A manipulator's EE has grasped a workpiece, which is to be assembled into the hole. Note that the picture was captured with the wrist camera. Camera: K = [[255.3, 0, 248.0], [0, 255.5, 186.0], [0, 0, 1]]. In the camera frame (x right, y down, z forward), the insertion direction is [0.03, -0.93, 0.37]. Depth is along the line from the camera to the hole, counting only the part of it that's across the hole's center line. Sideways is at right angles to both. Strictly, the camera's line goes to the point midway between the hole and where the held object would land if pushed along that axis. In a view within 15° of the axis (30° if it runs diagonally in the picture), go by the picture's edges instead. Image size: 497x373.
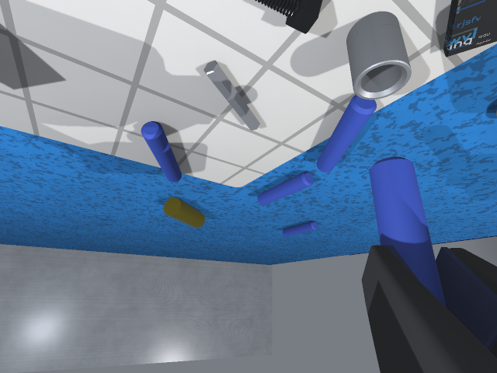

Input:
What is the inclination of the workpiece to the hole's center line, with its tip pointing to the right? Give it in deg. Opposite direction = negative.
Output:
0.0
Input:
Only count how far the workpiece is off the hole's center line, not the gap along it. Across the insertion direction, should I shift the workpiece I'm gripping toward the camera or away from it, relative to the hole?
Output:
I should shift it toward the camera.
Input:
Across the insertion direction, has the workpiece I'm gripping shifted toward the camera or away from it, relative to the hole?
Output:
It has shifted away from the camera.
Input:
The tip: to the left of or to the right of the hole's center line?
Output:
Left
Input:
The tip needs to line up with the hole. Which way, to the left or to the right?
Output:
Right
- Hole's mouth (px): (381, 82)
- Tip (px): (389, 163)
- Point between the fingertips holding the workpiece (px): (409, 263)
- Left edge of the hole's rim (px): (361, 89)
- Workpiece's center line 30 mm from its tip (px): (405, 246)
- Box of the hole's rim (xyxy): [361, 67, 402, 95]
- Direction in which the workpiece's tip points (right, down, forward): [0.03, -0.93, 0.37]
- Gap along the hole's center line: 33 mm
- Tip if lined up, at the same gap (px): (396, 157)
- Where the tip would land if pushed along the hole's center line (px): (375, 91)
